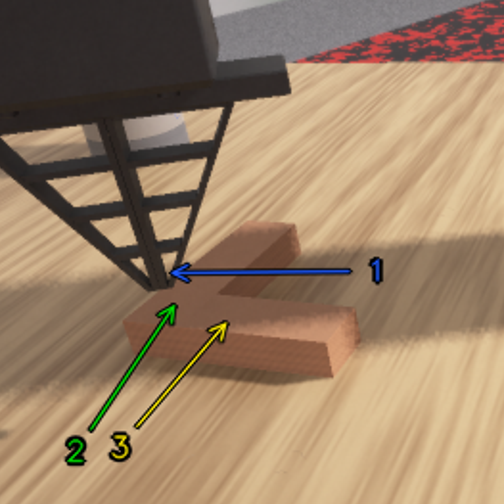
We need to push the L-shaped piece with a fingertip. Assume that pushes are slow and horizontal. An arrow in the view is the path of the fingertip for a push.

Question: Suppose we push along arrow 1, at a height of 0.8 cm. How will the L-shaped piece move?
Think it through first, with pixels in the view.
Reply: The push goes from (349, 271) to (172, 273).
In the view, it goes mostly left.
The center of mass is at (240, 302). Projected to the push's height, it's at (239, 297).
The push's line passes above the center of mass.
Pushing left, above the center of mass, turns it counterclockwise.
Answer: It slides, and turns counterclockwise by about 35° (seen from above).
